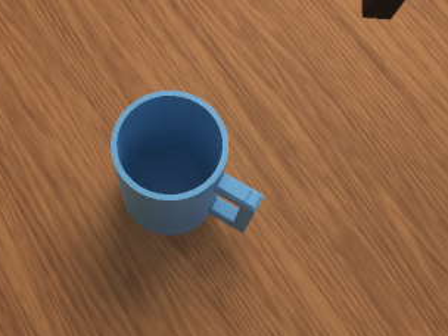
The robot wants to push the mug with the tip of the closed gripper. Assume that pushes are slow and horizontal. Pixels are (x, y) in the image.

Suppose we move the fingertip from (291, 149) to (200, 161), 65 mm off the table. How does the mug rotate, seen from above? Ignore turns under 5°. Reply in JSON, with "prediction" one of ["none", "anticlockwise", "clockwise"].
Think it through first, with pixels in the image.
In the image, it goes mostly left.
The center of mass is at (177, 176). Projected to the push's height, it's at (178, 163).
The push's line passes through the center of mass.
Pushing left, through the center of mass, slides it with almost no turn.
Answer: {"prediction": "none"}
